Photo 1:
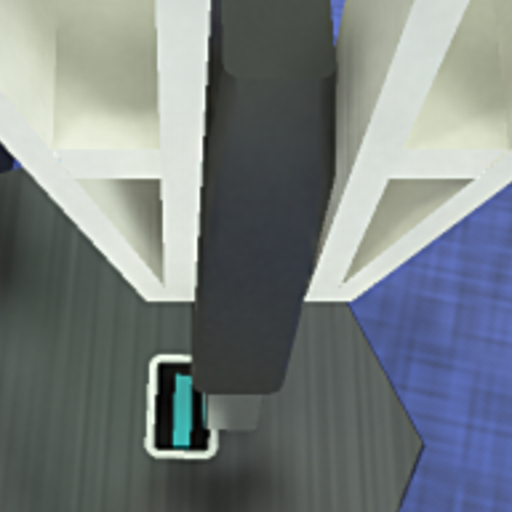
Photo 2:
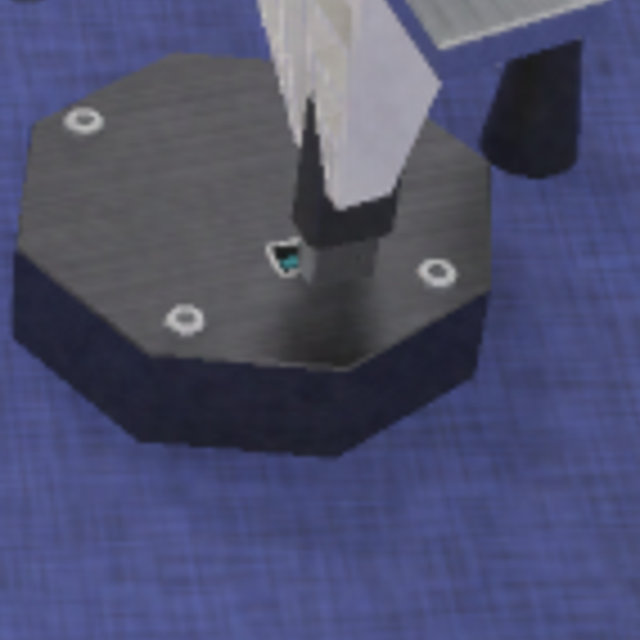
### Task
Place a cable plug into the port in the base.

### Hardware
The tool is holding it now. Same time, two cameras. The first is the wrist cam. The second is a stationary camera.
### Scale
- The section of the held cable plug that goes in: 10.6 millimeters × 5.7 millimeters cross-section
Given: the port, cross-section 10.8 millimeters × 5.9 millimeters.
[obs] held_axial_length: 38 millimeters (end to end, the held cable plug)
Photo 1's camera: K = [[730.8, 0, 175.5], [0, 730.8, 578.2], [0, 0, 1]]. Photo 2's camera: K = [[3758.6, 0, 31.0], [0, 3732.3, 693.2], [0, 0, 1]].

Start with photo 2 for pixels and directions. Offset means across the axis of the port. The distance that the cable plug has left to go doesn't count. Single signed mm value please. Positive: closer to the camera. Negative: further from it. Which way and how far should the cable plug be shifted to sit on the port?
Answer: -3

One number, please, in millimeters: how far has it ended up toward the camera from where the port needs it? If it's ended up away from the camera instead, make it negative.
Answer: +3 mm

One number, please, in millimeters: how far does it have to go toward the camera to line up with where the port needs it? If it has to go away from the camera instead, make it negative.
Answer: -3 mm

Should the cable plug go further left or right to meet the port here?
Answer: left

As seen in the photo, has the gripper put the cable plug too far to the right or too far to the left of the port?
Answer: It has put it too far to the right.
